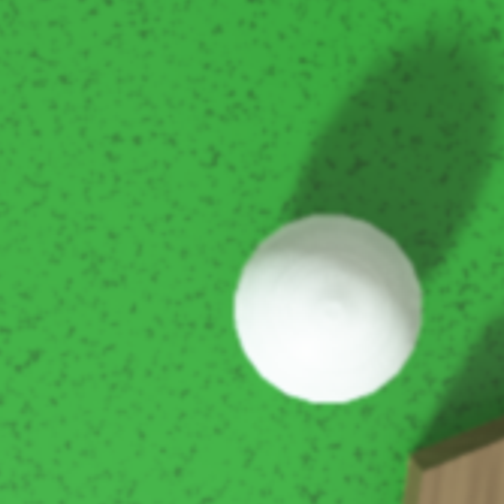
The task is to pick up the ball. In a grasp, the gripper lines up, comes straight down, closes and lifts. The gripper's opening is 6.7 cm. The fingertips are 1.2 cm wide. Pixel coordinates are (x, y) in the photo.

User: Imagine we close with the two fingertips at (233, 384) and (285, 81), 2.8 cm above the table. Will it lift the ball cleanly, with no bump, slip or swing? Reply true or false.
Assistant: false
